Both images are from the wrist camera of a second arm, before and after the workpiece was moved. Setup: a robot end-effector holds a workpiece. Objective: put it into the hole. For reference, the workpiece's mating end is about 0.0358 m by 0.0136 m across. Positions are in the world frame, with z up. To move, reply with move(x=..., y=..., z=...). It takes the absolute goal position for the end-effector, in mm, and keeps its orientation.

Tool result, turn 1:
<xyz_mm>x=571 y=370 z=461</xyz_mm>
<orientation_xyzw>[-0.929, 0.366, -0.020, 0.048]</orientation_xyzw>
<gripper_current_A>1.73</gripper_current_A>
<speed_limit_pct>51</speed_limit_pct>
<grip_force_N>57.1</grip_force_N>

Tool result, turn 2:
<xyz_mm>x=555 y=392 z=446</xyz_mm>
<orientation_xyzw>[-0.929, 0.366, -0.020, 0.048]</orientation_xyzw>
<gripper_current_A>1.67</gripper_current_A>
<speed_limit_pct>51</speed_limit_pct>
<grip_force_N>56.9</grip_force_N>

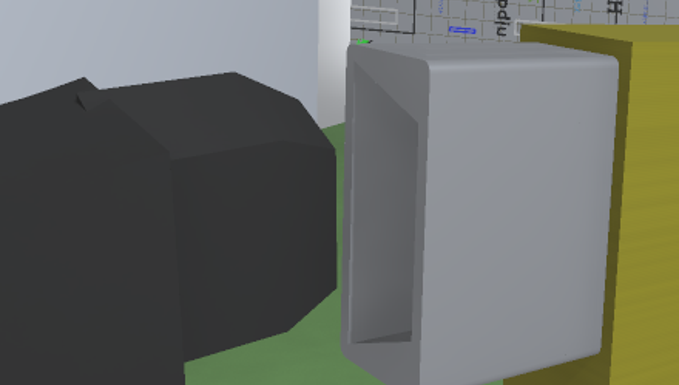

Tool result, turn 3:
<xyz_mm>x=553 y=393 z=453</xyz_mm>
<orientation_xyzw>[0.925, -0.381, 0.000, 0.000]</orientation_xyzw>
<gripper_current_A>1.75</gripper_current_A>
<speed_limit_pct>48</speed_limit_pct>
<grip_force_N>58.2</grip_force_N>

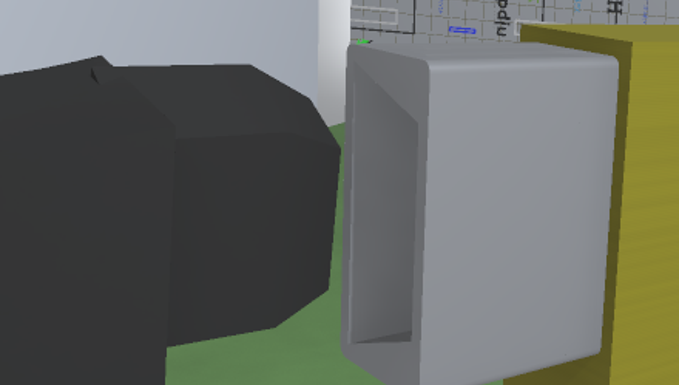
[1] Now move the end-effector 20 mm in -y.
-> move(x=553, y=373, z=453)

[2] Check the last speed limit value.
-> 48%
